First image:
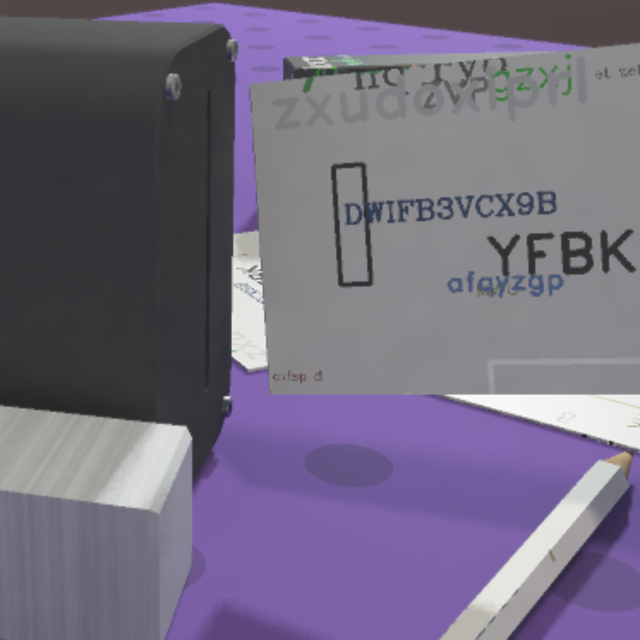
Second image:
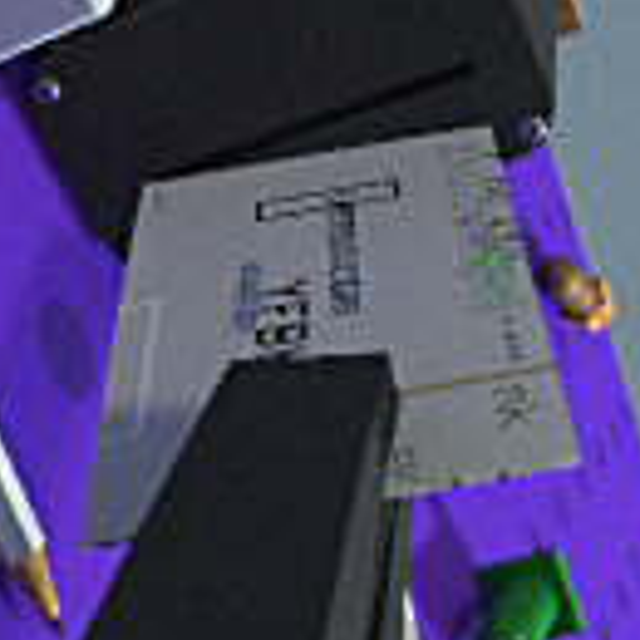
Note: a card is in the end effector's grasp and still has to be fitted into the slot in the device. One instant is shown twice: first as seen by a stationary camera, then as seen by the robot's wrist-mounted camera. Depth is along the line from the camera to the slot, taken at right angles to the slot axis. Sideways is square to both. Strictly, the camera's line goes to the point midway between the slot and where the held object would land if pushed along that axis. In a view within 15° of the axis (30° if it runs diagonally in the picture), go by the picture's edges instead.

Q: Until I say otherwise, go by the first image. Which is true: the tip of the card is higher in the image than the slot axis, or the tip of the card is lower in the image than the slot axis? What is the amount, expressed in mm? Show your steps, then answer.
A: Leading end at (259, 239), slot at (208, 246)
Gap along the axis ≈ 8.8 mm
Pushed straight in, it lands at (210, 234)
Its miss has a component of 12.2 px up in the image
Scale that way ≈ 5.68 px/mm
Offset = 12.2 / 5.68 = 2.1 mm
So: higher, 2.1 mm
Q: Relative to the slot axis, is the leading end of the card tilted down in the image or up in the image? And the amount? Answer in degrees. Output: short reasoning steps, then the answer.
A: Leading end at (259, 239)
50 mm back along its center line: (568, 223)
If it were straight, that would be at (567, 269)
The difference has a component of 45.3 px up in the image
At about 6.31 px/mm, that's 45.3 / 6.31 = 7.2 mm
Its rear end leans asin(7.2 / 50) = 8° that way, so its leading end points down in the image
So: down, 8°
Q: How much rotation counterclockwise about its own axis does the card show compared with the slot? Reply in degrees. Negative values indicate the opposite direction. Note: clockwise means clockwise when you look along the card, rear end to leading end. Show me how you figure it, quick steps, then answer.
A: Across its leading end, its midline runs from (249, 92) to (269, 385)
Matched to the slot, that would run from (240, 94) to (277, 375)
So it's rolled about 15° clockwise
So: -15
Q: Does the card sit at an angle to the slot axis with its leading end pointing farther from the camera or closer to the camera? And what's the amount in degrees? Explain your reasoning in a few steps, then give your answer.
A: If it were straight, the card would be seen about 78° from end-on
It's seen about 75° from end-on
Its rear end leans 78 - 75 = 3° closer to the camera, so its leading end points farther from the camera
So: farther, 3°
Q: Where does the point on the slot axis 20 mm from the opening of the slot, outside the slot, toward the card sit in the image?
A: (321, 257)
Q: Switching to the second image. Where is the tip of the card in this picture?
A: (315, 156)
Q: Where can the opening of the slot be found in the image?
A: (309, 124)
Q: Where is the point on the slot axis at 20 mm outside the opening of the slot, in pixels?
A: (290, 187)
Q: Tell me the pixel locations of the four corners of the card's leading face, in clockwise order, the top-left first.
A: (152, 183), (481, 126), (481, 131), (153, 188)
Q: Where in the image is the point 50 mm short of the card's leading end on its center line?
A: (319, 327)
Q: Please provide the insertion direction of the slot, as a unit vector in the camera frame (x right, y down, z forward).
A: [-0.09, -0.59, 0.80]
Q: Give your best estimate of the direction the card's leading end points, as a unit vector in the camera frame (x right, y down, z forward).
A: [-0.23, -0.54, 0.81]
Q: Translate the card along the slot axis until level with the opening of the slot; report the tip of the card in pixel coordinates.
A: (323, 130)
